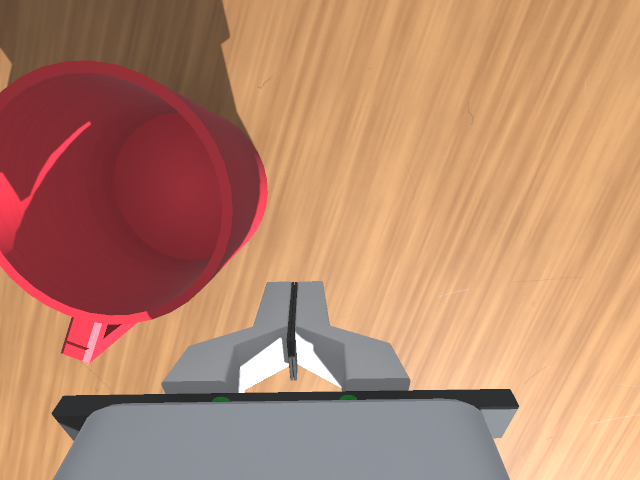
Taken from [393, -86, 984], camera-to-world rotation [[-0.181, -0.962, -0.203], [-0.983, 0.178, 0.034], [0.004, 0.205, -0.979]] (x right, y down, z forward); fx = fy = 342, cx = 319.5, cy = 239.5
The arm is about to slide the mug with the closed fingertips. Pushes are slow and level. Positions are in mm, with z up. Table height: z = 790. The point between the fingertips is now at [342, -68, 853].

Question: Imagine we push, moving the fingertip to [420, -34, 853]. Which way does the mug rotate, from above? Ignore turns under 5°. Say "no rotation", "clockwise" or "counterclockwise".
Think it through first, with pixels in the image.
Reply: The push goes from [296, 301] to [163, 118].
In the image, it goes mostly up.
The center of mass is at [160, 204]. Projected to the push's height, it's at [125, 211].
The push's line passes right of the center of mass.
Pushing up, right of the center of mass, turns it counterclockwise.
Answer: counterclockwise
